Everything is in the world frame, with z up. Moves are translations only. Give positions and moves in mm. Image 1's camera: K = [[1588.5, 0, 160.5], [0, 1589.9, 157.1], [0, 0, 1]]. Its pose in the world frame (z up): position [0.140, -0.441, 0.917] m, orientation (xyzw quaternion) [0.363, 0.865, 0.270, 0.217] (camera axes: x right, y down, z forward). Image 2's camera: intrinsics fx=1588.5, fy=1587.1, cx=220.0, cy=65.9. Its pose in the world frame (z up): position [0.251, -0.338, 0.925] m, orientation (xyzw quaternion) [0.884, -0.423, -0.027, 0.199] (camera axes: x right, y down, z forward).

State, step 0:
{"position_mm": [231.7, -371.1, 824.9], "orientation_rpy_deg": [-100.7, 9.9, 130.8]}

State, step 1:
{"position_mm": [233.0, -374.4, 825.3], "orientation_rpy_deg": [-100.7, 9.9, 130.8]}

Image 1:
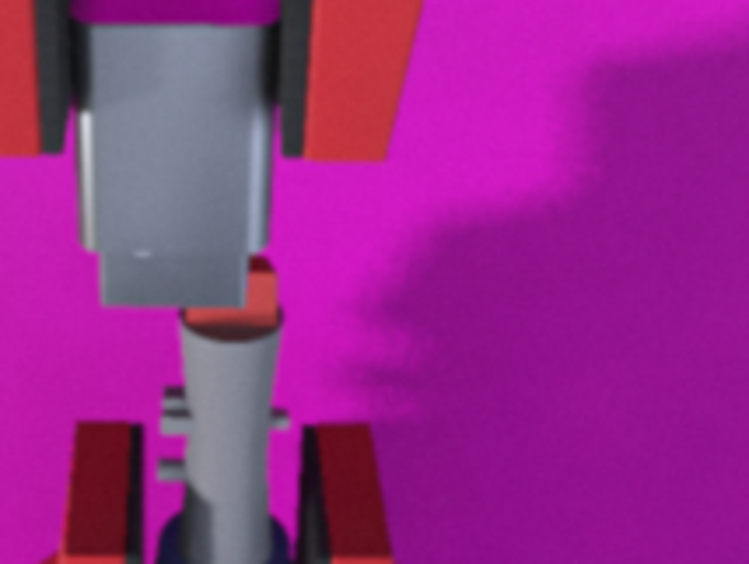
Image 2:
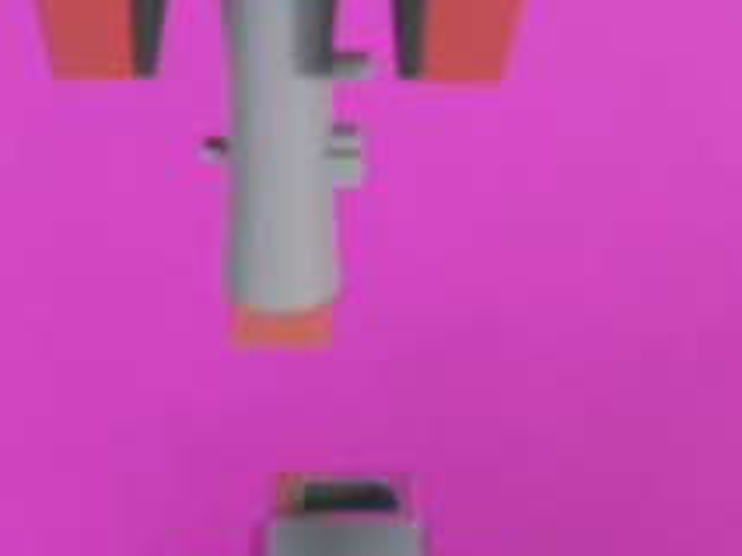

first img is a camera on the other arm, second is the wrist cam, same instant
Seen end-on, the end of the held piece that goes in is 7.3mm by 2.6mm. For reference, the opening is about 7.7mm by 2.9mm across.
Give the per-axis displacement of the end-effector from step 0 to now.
[1.3, -3.3, 0.4]
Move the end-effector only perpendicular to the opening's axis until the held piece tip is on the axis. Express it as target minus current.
[1.1, -2.9, 10.9]
